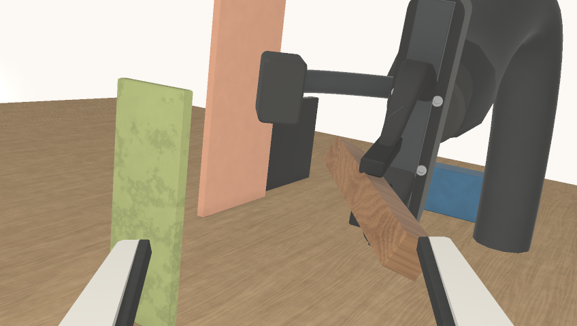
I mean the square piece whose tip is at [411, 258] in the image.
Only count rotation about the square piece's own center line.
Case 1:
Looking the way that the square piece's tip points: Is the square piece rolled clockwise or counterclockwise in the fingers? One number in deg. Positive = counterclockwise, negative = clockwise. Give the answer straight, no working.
24
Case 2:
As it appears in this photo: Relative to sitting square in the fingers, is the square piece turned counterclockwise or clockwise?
clockwise
